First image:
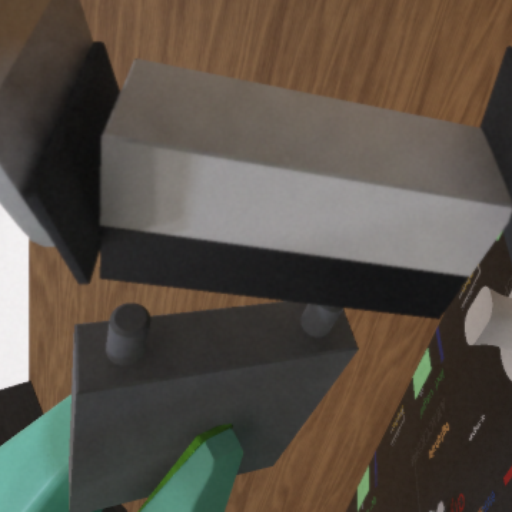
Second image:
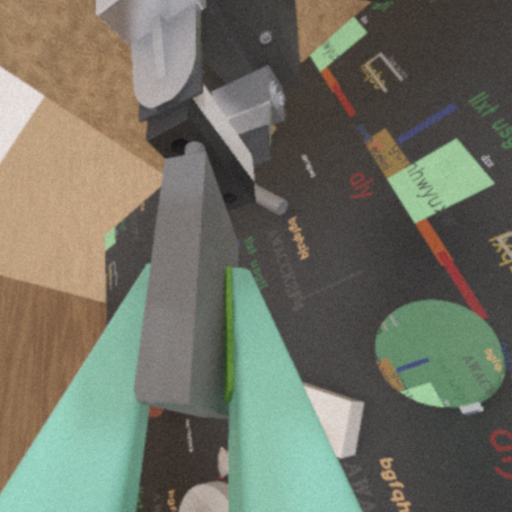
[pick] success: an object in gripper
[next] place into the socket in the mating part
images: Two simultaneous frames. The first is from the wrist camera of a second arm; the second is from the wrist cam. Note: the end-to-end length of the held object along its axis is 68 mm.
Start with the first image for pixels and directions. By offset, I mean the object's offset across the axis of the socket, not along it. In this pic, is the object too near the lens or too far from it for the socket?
Too near
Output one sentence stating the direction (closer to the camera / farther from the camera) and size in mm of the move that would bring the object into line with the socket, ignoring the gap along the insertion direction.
Move it 4 mm farther from the camera.
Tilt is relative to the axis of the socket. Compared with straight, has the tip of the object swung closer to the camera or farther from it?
closer
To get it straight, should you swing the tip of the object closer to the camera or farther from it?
farther
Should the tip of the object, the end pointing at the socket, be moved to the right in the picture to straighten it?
No
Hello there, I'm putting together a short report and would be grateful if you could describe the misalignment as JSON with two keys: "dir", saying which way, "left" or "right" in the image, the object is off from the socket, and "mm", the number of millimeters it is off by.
{"dir": "left", "mm": 4}
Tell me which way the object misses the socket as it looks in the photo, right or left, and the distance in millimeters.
Left, 4 millimeters
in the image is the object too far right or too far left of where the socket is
too far left
